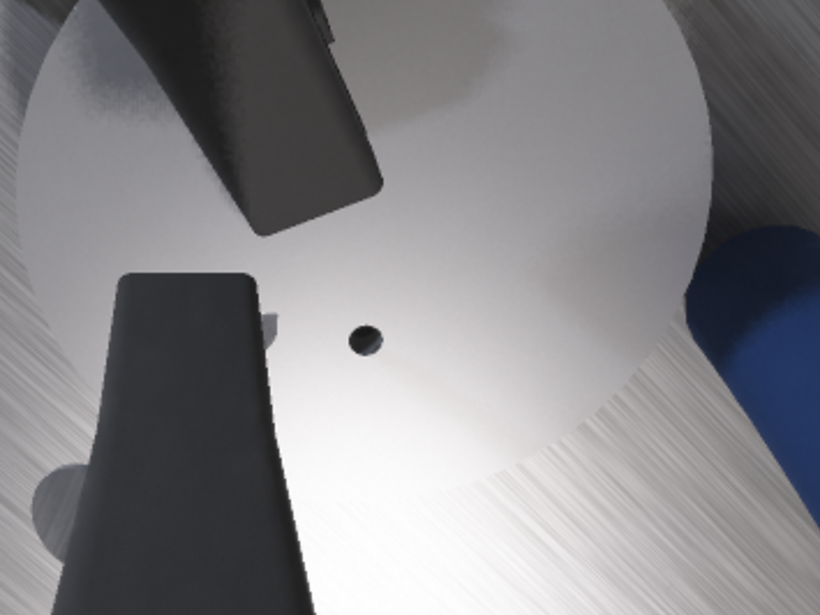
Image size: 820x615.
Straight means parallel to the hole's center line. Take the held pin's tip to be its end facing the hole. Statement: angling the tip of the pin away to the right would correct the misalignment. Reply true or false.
false
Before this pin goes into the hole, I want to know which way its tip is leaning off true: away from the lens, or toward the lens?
Away from the lens
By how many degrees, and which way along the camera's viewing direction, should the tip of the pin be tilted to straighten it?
11° toward the camera
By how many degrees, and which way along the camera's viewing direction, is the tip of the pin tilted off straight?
11° away from the camera
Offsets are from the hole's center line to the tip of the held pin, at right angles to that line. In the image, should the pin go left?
No
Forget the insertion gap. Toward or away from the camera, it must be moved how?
Away from the camera
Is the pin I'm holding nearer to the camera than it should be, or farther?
It's nearer than it should be.
